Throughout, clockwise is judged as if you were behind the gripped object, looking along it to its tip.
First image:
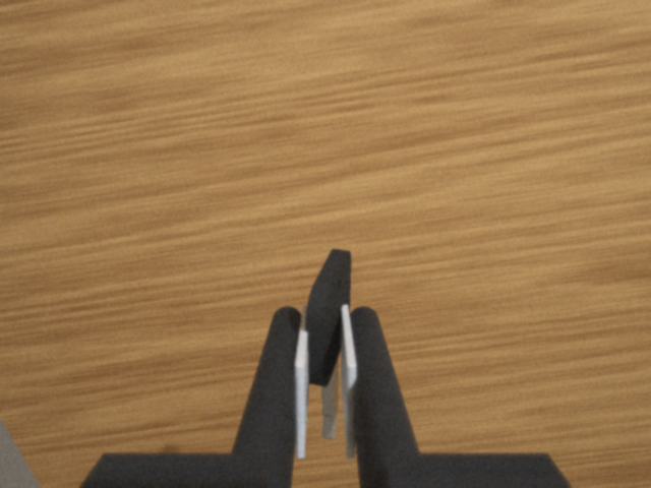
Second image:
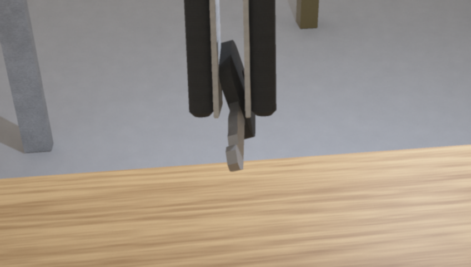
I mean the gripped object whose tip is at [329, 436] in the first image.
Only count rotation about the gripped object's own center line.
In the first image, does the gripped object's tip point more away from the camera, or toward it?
Away
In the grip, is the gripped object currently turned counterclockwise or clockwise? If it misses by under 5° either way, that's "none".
Clockwise
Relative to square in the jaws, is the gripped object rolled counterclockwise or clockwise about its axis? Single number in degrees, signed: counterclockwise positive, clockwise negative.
-15
